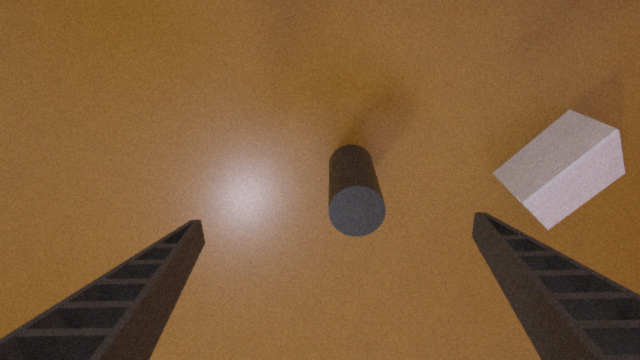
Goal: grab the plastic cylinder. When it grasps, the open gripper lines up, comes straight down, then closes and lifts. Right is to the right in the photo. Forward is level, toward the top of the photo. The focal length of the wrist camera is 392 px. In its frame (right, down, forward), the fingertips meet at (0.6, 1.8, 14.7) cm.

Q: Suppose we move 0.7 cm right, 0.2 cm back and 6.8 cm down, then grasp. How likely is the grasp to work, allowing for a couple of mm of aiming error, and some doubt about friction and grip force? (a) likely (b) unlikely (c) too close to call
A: a

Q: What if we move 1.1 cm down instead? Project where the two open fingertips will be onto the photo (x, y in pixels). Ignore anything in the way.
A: (211, 217) and (463, 210)

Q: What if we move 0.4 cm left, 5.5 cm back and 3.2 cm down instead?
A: (227, 292) and (426, 289)

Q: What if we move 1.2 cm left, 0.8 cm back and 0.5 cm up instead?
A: (170, 255) and (441, 249)
